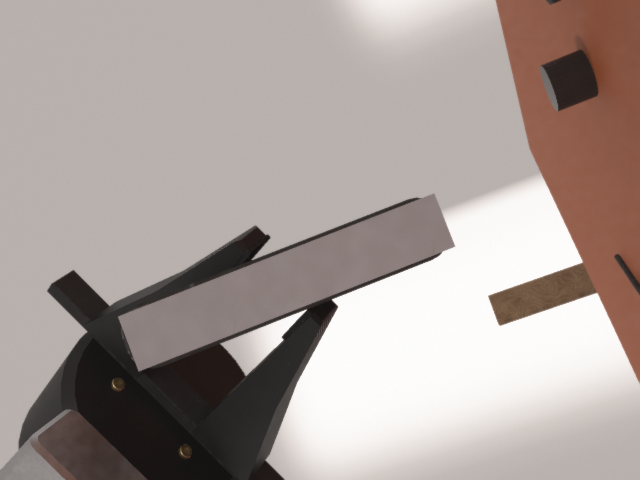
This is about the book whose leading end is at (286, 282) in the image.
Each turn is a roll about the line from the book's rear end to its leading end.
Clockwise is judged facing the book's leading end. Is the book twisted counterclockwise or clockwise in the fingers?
Clockwise

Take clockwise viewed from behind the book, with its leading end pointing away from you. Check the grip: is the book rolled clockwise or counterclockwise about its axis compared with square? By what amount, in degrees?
Counterclockwise, 24°

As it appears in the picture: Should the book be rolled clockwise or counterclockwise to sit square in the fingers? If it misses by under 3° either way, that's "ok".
Counterclockwise

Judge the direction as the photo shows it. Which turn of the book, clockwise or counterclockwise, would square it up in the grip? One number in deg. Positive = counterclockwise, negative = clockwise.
24
